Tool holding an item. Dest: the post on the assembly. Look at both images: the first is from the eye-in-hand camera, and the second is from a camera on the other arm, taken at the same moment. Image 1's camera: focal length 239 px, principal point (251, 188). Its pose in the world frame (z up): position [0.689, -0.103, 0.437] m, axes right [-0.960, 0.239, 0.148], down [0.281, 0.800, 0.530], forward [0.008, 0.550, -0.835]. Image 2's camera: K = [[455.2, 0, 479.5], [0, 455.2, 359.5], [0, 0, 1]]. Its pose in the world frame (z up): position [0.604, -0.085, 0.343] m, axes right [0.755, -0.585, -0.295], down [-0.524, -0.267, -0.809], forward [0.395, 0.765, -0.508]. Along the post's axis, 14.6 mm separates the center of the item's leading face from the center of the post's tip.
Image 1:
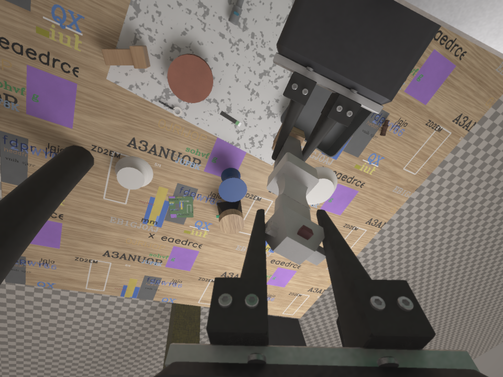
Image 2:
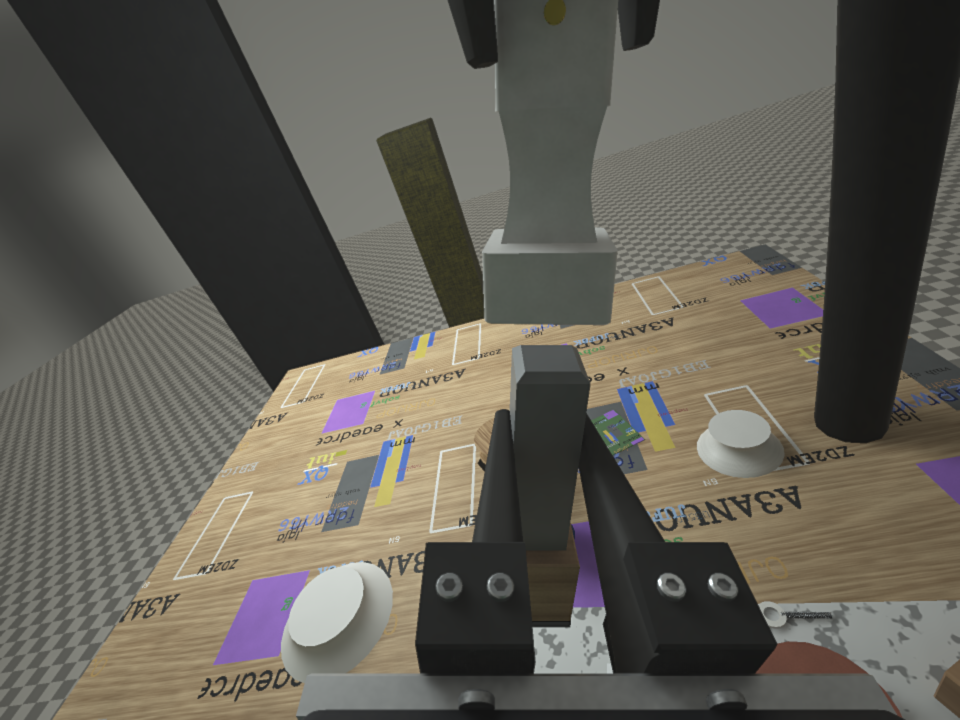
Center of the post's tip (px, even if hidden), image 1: (288, 167)
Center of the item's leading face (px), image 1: (291, 174)
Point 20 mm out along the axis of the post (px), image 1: (288, 178)
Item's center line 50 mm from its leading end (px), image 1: (292, 220)
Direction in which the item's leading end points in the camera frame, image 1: [0.13, -0.53, 0.84]
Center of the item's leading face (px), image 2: (546, 304)
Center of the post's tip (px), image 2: (549, 357)
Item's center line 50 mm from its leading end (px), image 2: (554, 25)
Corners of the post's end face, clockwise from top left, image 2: (520, 344), (571, 344), (581, 371), (525, 371)
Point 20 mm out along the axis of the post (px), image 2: (556, 277)
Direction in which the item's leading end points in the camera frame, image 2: [0.04, 0.90, 0.44]
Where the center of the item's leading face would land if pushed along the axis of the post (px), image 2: (542, 361)
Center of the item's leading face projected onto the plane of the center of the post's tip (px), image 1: (291, 166)

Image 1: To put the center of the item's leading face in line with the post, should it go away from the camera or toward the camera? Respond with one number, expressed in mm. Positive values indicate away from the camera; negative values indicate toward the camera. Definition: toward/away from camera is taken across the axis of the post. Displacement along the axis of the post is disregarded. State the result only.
1

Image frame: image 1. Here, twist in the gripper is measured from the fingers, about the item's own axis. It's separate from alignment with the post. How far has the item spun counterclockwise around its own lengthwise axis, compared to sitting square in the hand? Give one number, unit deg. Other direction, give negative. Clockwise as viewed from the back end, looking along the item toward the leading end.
-31

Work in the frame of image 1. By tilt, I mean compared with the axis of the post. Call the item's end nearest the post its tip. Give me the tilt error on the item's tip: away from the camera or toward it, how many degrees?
Toward the camera, 5°

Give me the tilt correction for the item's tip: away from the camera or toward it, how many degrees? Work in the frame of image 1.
Away from the camera, 5°

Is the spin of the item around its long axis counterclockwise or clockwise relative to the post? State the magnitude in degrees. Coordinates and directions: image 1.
Clockwise, 7 deg

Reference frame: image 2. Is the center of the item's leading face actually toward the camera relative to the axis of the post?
Yes
